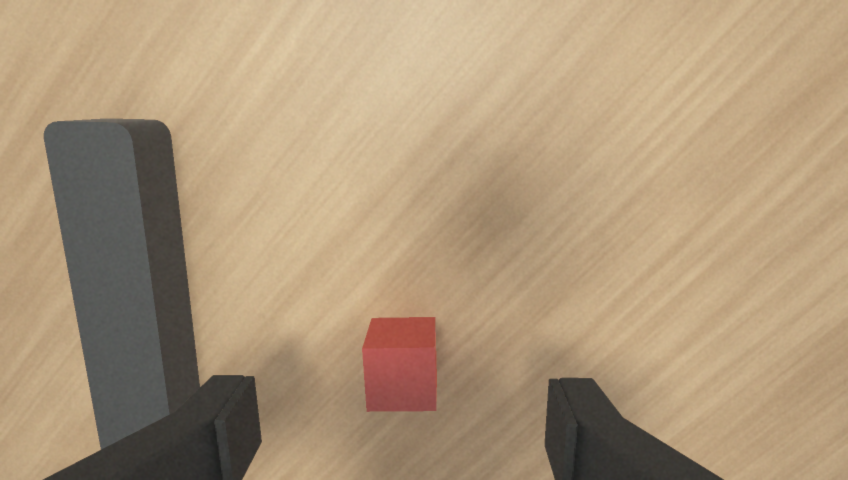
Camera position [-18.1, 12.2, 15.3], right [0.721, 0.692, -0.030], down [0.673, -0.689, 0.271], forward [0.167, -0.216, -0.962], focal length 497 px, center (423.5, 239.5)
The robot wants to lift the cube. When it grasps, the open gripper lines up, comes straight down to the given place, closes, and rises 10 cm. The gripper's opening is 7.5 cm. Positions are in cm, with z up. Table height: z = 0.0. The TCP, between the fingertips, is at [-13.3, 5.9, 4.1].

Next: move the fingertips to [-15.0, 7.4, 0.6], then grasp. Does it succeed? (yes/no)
no

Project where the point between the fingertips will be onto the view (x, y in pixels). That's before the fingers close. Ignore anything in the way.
[403, 282]

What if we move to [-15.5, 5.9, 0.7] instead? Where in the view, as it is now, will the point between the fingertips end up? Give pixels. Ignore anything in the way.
[358, 305]

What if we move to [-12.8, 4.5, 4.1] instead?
[378, 455]
